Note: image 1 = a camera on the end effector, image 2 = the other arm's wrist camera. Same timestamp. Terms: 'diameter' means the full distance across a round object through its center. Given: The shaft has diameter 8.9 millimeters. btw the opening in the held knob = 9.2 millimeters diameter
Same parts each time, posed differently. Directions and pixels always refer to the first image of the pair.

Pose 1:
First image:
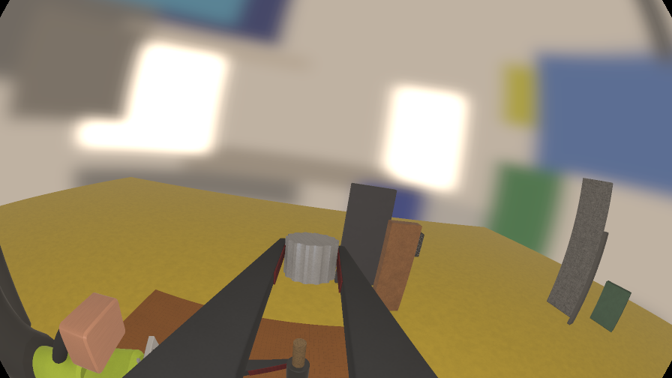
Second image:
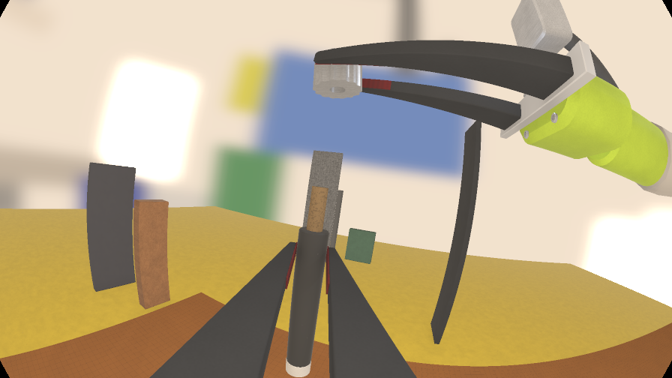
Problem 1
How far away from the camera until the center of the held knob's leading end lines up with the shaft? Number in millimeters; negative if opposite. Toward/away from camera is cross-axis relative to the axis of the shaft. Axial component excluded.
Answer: 0.9

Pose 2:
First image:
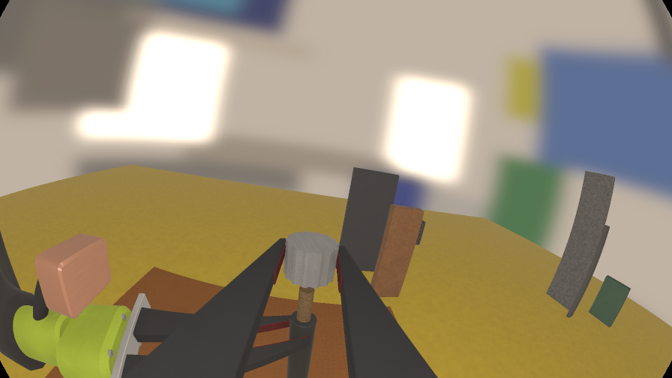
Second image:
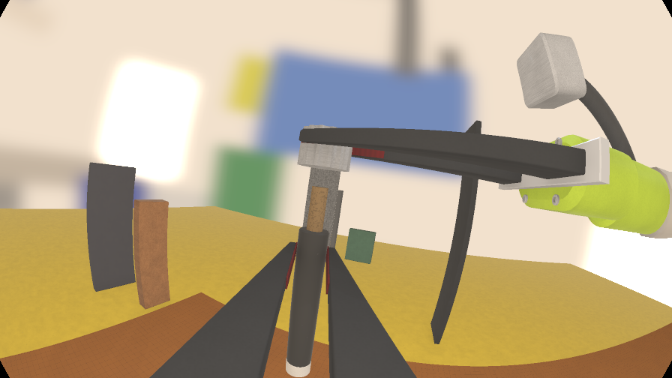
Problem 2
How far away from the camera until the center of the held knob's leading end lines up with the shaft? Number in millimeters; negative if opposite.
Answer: 0.0

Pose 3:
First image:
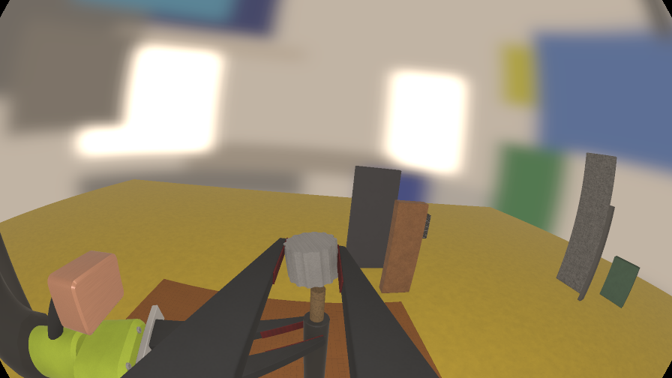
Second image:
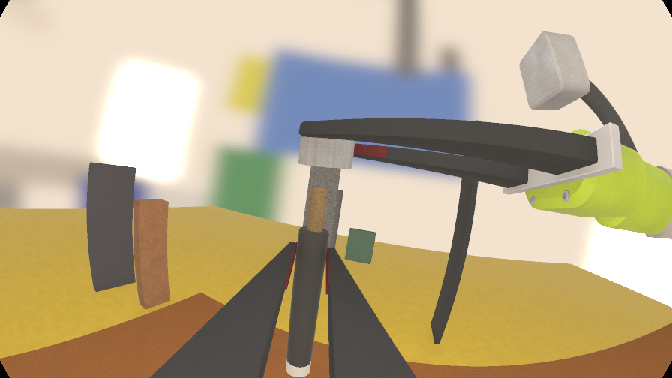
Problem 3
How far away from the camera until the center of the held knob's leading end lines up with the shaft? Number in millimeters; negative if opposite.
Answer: 2.1
